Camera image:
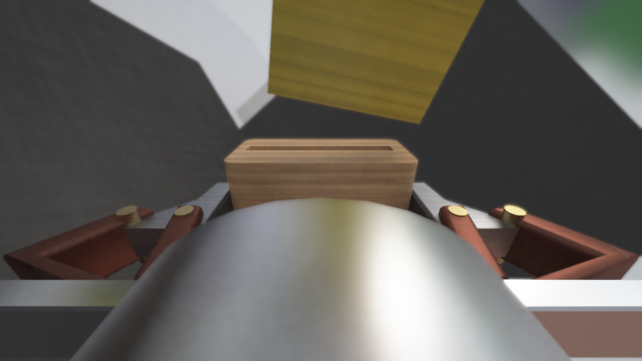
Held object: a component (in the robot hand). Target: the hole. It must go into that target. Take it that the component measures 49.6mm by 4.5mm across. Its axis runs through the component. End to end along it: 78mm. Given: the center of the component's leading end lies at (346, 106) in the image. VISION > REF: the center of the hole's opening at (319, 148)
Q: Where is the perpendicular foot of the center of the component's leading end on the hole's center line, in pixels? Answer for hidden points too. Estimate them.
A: (319, 106)

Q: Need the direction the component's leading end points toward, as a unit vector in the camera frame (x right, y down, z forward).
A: [-0.20, 0.75, 0.63]

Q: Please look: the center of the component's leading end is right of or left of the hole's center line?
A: right

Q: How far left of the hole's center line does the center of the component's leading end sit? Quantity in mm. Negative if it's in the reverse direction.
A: -8.6

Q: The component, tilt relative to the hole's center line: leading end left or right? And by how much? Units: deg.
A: 12 degrees left

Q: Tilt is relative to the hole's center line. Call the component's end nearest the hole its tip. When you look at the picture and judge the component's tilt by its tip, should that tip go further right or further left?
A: The tip should go further right.

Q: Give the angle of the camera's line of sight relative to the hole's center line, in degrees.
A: 73

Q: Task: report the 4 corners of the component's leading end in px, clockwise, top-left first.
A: (269, 88), (414, 118), (419, 124), (267, 93)

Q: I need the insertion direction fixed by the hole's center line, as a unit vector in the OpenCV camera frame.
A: [0.00, 0.90, 0.43]

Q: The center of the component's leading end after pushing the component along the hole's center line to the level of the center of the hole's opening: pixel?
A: (344, 148)

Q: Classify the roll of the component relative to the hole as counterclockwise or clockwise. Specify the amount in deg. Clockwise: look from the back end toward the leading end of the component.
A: 2 degrees counterclockwise

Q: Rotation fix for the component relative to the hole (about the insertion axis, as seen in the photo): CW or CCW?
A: CW

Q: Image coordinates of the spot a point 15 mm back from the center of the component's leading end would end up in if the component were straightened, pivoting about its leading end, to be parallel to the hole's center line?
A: (348, 53)

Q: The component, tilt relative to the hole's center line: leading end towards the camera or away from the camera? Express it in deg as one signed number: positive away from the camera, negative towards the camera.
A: 14

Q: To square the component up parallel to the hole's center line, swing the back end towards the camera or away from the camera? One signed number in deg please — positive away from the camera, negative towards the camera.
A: 14

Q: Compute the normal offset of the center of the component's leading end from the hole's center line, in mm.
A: 8.6
